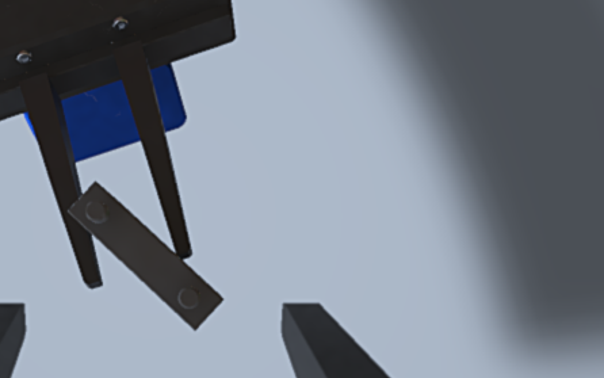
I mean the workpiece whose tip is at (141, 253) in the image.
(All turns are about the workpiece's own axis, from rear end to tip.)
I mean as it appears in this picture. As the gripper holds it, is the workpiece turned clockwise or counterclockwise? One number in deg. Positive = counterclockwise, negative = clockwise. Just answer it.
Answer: 29
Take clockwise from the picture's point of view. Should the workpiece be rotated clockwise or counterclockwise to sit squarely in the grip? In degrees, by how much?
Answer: 29° clockwise
